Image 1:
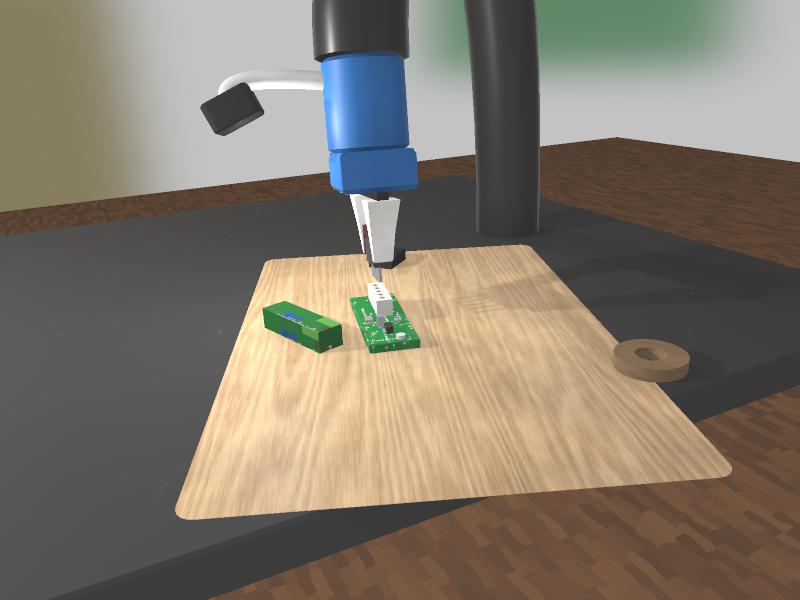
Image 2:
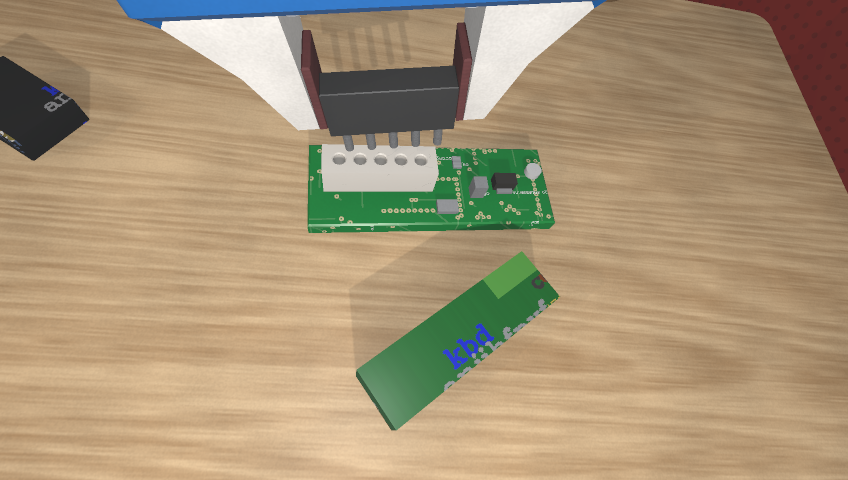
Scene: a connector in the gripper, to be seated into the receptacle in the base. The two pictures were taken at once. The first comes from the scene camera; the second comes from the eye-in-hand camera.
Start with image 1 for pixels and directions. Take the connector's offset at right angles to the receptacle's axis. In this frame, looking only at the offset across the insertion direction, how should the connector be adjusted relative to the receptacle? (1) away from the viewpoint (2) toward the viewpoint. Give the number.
1
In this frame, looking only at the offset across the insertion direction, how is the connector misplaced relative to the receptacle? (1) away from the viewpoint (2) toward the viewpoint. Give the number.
2
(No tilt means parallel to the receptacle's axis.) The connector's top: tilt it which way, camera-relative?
Toward the camera.
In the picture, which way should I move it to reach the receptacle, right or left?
right
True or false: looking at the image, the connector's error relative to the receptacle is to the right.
False
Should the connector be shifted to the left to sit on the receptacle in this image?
No
